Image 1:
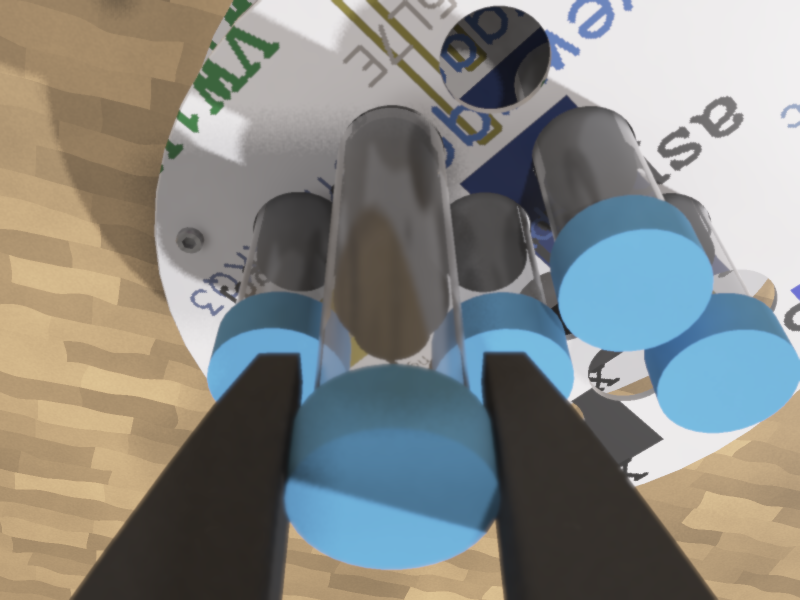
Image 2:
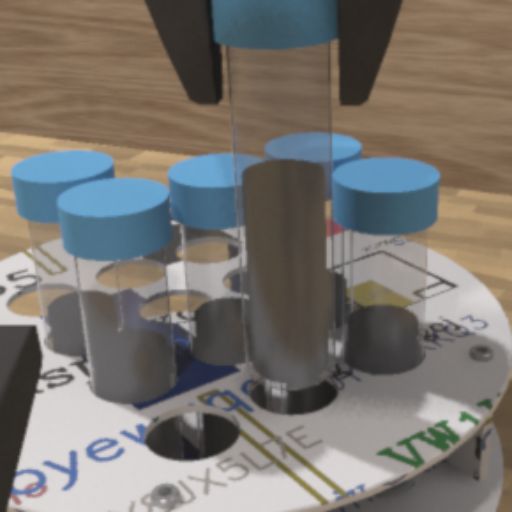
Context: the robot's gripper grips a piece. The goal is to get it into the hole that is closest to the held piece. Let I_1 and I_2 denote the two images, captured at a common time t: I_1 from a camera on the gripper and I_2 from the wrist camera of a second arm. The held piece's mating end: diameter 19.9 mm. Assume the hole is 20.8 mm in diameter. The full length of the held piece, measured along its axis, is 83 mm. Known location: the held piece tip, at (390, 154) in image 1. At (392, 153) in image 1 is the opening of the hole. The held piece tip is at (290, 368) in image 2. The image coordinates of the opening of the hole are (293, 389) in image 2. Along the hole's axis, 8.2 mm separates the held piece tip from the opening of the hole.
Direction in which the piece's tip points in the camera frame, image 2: [0.04, 0.91, 0.42]
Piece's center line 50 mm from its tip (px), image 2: (282, 153)
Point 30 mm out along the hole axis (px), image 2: (290, 272)
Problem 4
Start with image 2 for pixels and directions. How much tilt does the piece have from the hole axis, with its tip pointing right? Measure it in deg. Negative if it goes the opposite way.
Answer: 1
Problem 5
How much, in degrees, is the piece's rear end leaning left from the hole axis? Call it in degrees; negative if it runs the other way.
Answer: 1
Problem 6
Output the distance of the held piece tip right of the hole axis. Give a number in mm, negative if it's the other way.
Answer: -0.5
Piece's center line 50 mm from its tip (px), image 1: (391, 319)
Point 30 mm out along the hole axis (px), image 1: (391, 236)
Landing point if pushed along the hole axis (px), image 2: (291, 399)
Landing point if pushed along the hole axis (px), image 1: (391, 135)
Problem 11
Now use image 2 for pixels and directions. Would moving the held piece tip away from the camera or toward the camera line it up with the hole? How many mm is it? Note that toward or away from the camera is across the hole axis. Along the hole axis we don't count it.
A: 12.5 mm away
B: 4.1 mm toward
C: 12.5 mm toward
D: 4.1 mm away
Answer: D
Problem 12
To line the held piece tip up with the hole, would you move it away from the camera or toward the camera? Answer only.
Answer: Away
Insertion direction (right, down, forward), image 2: [0.03, 0.91, 0.42]
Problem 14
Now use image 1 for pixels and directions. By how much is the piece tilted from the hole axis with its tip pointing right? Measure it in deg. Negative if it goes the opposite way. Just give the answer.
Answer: 0
